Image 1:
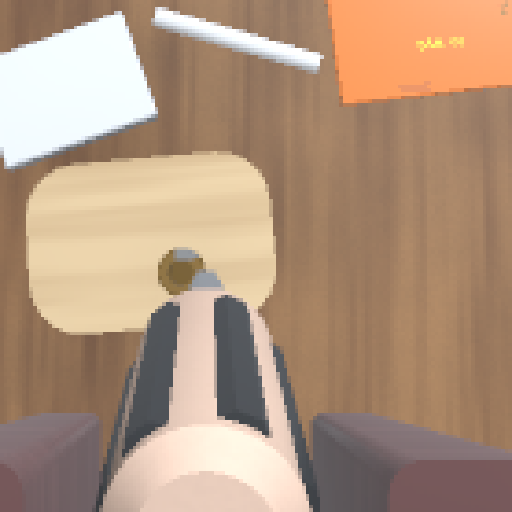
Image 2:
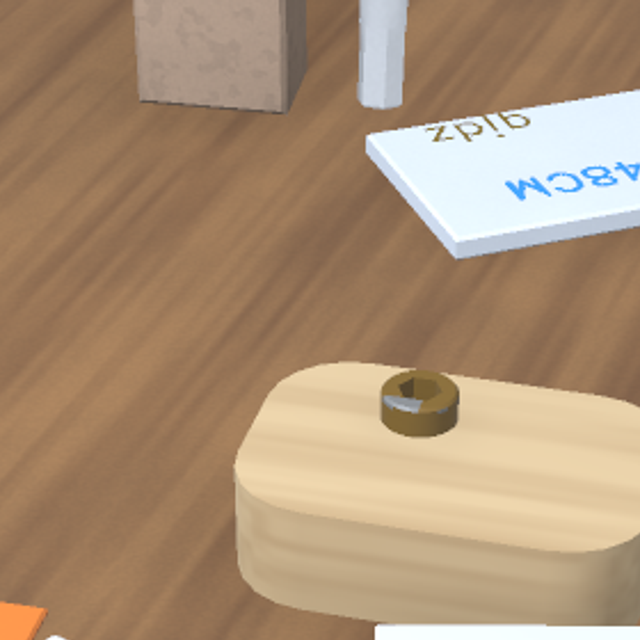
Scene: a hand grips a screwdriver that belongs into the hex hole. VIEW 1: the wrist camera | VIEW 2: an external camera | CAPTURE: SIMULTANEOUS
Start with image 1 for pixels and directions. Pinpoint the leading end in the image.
[206, 283]
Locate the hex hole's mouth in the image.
[181, 272]
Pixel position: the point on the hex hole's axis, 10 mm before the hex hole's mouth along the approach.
[178, 273]
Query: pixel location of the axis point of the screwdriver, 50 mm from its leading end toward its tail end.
[206, 358]
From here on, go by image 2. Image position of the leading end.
[379, 104]
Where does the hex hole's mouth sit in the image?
[420, 389]
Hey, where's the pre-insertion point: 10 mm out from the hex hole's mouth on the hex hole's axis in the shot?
[422, 324]
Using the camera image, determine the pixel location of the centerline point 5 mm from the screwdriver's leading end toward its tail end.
[381, 64]
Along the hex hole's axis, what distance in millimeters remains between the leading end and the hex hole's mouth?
39.7 mm
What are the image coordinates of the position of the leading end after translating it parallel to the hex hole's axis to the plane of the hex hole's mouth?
[375, 375]
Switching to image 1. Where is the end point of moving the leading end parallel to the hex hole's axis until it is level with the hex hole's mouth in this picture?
[211, 278]
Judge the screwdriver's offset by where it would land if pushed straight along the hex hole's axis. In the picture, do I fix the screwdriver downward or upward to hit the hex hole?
Fix it upward in the picture.
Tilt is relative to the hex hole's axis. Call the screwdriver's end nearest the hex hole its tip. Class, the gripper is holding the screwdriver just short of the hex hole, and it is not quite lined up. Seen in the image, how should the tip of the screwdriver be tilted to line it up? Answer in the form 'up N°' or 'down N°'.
down 10°
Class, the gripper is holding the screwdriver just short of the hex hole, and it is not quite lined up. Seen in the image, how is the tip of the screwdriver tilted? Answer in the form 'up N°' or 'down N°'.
up 10°
